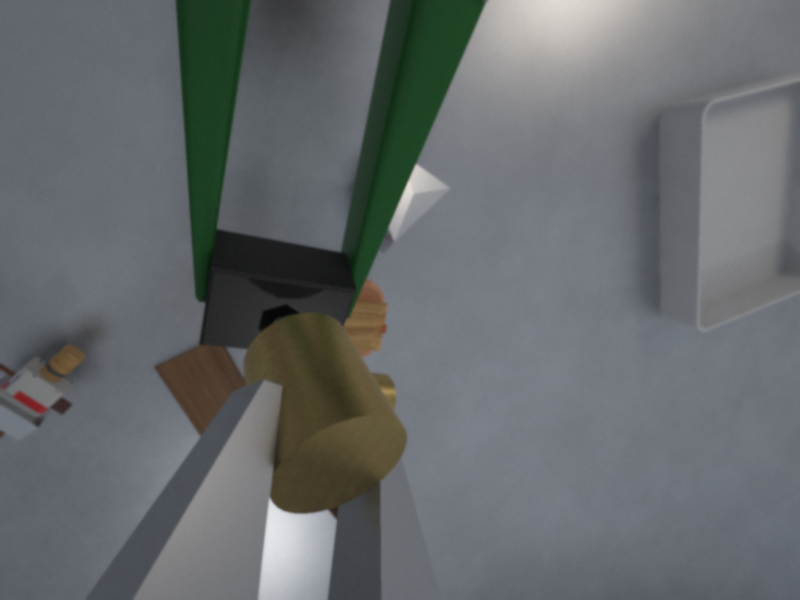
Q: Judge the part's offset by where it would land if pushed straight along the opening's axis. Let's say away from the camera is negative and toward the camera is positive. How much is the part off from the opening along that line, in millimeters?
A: +6 mm

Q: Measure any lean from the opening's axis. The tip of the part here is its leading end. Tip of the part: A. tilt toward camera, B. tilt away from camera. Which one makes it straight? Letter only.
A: B

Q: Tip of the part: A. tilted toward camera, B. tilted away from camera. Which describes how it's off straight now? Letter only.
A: A

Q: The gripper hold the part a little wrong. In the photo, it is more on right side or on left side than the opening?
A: Right side

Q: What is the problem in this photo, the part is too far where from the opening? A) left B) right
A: B

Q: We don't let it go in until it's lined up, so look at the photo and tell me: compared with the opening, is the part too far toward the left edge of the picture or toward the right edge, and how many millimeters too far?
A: Toward the right edge, 1 mm

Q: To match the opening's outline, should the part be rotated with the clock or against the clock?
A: against

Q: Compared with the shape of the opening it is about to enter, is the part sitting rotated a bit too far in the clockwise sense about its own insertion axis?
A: Yes

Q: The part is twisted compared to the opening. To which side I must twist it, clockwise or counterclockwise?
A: Counterclockwise

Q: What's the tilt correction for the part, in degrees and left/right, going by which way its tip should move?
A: 12° right
